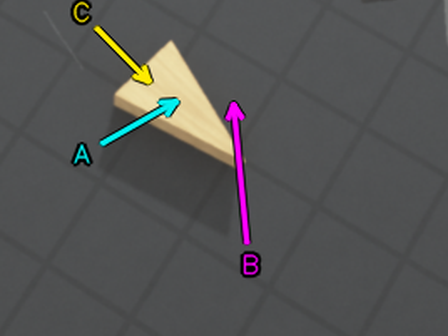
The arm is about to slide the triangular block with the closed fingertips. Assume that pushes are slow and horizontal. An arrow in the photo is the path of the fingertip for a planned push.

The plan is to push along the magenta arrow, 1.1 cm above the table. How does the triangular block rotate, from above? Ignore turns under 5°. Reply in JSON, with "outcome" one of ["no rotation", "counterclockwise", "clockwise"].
{"outcome": "counterclockwise"}
